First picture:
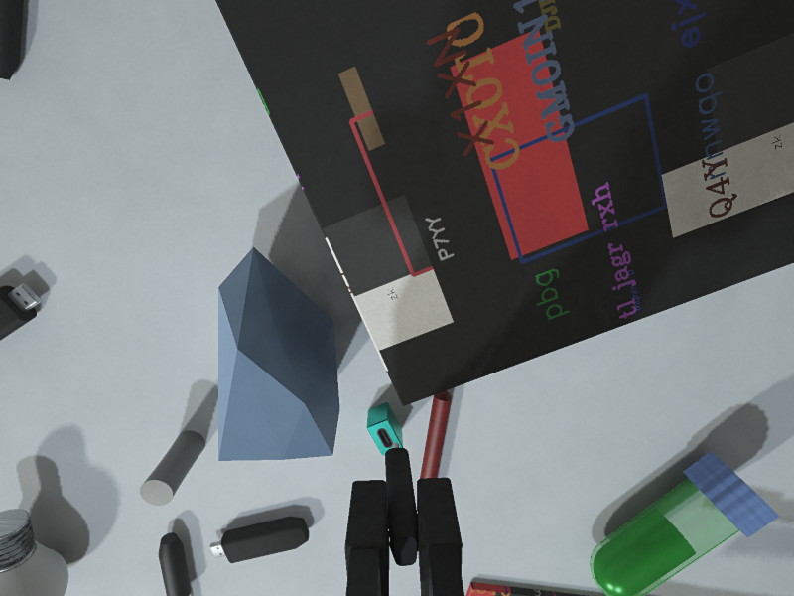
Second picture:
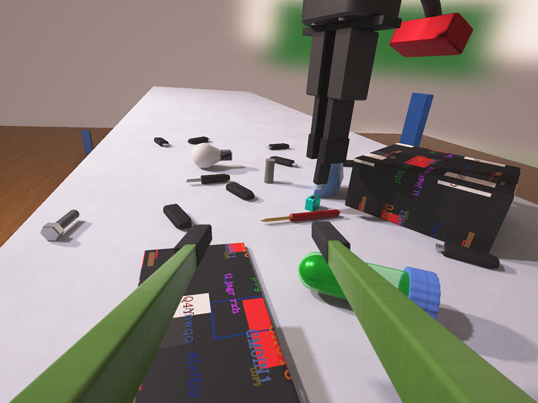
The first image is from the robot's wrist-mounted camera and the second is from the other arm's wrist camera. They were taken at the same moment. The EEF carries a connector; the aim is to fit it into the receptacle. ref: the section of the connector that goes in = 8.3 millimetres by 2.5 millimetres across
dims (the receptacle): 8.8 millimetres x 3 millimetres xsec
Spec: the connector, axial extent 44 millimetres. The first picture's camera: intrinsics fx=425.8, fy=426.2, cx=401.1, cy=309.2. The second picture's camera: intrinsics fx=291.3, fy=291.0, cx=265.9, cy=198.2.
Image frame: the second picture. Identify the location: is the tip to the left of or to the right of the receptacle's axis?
Right
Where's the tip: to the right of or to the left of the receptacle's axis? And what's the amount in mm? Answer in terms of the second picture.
Right, 4 mm
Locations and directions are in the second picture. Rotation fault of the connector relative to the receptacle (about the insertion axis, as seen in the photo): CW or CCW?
CW
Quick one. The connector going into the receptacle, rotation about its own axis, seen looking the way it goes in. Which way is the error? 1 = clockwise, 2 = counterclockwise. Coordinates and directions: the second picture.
1
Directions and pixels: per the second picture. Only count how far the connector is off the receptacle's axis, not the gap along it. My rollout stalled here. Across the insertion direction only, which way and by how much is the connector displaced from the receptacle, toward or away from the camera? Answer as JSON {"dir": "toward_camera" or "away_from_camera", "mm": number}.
{"dir": "toward_camera", "mm": 2}
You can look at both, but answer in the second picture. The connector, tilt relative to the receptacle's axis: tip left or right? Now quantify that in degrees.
Left, 2°
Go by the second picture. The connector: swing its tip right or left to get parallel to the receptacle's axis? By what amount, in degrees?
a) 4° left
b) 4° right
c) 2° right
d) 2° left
c
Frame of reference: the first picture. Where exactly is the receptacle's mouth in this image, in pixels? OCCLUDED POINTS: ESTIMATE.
(385, 438)
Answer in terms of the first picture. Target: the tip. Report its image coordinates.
(395, 451)
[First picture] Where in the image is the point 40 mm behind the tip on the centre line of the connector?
(404, 539)
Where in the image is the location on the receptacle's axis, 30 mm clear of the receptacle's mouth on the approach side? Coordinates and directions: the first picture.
(385, 493)
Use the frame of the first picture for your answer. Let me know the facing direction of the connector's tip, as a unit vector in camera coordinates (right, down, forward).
[-0.07, -0.31, 0.95]
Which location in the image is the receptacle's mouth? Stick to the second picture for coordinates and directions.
(313, 197)
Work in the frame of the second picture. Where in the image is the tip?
(318, 189)
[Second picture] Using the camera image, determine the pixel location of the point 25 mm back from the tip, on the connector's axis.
(323, 165)
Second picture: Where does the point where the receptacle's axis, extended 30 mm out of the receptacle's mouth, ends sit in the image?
(317, 169)
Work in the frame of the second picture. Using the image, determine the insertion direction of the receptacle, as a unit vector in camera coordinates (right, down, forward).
[-0.07, 0.91, 0.40]
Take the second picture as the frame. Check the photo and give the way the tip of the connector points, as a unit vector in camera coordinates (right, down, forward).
[-0.10, 0.90, 0.43]
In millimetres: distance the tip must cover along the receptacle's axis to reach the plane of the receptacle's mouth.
10 mm
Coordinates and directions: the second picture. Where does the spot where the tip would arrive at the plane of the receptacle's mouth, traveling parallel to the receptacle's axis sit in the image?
(317, 198)
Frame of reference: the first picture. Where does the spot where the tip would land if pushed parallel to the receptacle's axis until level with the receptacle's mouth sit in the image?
(395, 434)
